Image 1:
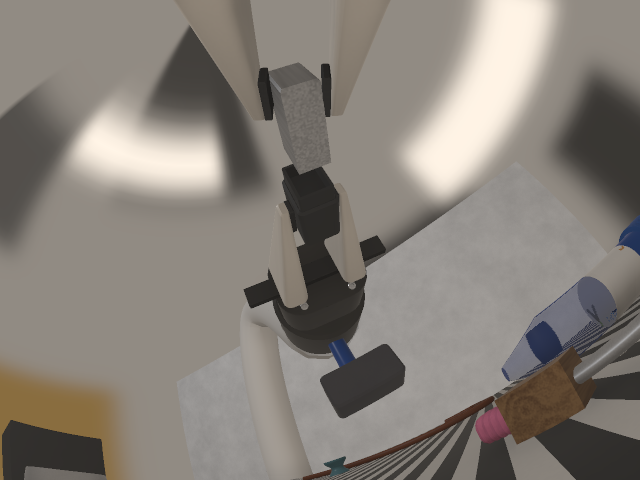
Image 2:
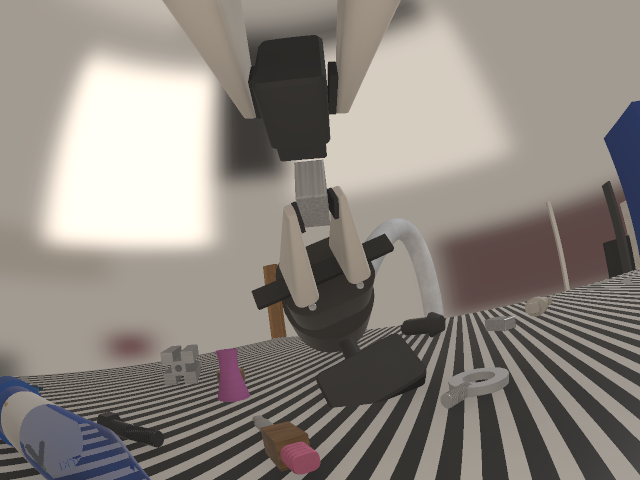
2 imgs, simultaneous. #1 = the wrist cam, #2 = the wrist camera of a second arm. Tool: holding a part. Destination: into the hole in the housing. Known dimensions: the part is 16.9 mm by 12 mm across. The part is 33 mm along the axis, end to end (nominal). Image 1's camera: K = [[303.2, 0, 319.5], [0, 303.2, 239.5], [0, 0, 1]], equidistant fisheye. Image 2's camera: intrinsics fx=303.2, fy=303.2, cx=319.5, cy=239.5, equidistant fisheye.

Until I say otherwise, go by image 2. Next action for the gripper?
Tilt the part's rear end 3° to the near side, pivoting on its tip. Shift the part 7 mm to the far side. Then push it straight in.

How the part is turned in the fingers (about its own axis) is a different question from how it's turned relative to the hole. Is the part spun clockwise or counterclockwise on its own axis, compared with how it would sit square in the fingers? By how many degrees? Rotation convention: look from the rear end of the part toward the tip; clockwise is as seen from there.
counterclockwise, 21°
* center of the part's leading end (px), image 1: (306, 156)
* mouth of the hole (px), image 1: (306, 176)
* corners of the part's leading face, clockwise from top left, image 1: (286, 150), (312, 140), (328, 163), (300, 174)
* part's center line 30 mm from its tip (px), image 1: (292, 83)
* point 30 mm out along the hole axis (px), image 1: (297, 119)
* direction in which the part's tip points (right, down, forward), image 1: [0.12, 0.55, 0.82]
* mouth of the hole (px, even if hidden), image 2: (302, 136)
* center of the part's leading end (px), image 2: (309, 177)
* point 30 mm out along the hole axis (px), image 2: (310, 180)
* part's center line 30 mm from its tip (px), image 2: (316, 208)
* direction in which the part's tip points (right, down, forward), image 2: [-0.07, -0.30, -0.95]
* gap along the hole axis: 18 mm
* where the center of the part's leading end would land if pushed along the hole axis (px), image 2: (304, 150)
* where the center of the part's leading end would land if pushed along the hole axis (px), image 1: (311, 187)

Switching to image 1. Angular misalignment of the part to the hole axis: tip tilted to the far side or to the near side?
near side

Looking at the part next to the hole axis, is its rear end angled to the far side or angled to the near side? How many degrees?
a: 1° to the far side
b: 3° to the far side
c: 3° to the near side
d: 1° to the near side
b
